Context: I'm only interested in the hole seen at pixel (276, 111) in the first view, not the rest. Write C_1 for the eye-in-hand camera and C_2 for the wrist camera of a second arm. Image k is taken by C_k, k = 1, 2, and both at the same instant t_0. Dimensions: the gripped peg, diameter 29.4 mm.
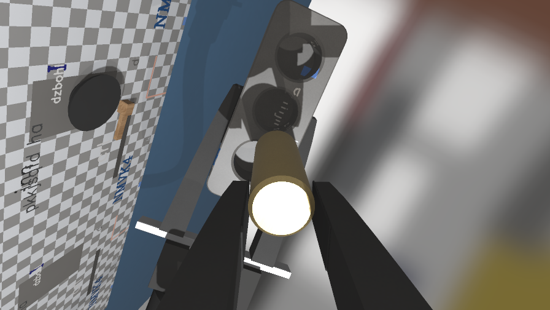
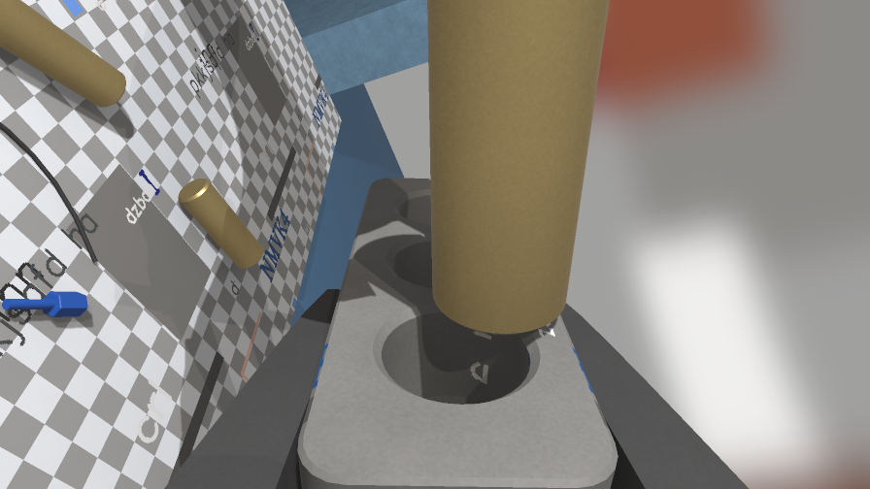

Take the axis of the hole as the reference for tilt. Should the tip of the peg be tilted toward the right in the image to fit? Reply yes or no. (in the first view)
no
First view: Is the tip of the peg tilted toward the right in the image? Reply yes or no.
yes
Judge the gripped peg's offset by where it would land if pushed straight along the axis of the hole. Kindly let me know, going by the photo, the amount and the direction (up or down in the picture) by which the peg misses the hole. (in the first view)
Down, 26.6 mm
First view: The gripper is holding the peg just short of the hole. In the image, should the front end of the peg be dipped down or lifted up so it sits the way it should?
down
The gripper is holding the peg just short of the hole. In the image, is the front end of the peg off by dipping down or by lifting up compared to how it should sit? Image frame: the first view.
up
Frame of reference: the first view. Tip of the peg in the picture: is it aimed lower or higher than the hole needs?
higher
